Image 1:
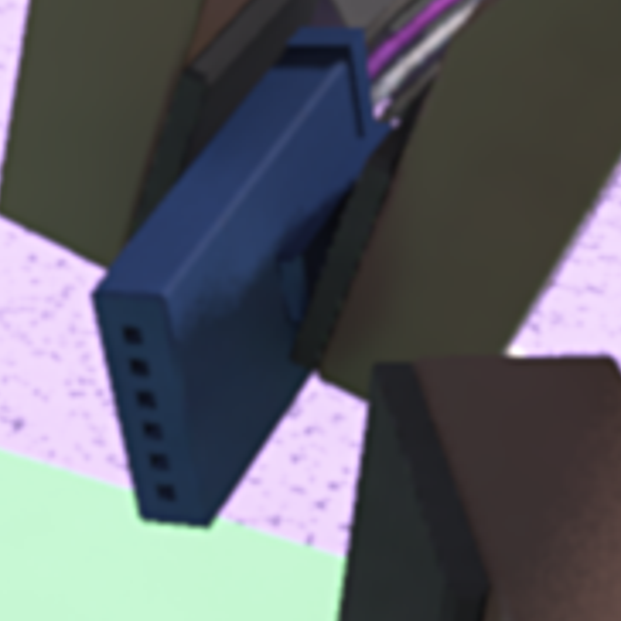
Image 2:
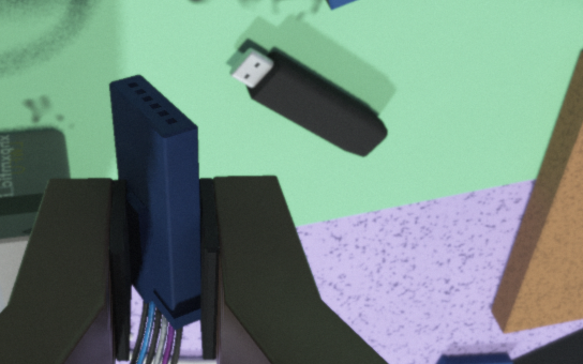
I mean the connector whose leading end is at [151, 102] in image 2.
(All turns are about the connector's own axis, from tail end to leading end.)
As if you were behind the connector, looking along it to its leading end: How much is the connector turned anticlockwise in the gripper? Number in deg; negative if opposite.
-26
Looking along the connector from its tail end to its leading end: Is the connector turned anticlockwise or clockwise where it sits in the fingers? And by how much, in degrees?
clockwise, 26 degrees
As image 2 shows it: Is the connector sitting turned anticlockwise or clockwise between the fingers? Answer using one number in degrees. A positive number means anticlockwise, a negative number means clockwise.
26
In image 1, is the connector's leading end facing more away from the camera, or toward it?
toward
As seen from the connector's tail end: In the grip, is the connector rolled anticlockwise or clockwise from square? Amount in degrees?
clockwise, 26 degrees
